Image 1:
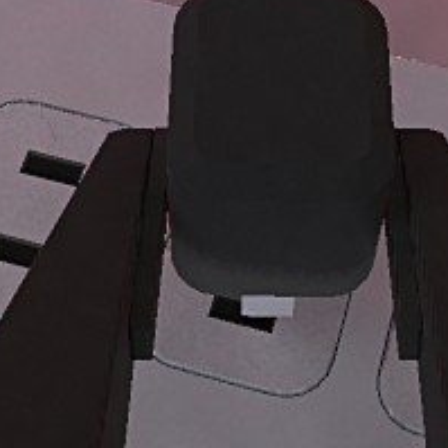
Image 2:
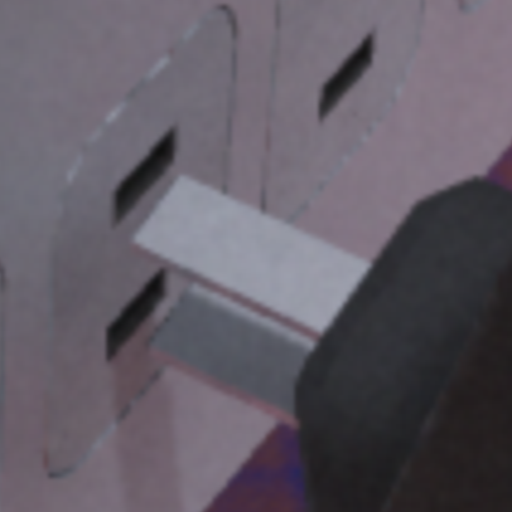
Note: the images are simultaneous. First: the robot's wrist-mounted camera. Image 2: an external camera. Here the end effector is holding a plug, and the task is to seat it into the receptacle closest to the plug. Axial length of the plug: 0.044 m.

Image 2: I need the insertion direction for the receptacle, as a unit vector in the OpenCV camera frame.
[-0.84, -0.36, 0.41]
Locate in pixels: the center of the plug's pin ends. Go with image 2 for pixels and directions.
(161, 264)
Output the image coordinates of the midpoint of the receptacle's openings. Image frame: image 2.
(140, 244)
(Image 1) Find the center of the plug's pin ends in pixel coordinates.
(267, 264)
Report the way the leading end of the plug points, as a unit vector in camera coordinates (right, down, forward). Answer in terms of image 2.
[-0.81, -0.39, 0.43]
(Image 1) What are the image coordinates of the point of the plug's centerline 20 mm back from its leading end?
(273, 188)
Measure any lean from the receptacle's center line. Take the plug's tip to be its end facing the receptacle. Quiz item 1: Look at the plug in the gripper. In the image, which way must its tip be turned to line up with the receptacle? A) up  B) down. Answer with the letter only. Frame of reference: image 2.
B
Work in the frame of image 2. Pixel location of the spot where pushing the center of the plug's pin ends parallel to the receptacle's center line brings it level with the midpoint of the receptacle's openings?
(130, 251)
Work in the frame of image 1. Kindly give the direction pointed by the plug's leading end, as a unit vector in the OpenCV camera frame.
[-0.04, 0.63, 0.77]
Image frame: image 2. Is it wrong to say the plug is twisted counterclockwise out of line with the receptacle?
No
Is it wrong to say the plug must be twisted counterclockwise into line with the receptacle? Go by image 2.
Yes
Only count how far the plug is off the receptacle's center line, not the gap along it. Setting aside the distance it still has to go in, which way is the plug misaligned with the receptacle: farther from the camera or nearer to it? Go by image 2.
Nearer
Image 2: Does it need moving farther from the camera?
Yes.
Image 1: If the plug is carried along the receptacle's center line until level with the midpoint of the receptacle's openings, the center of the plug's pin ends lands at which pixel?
(267, 272)
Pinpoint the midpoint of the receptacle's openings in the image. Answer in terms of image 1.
(257, 266)
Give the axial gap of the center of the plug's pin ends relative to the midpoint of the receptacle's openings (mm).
2.5
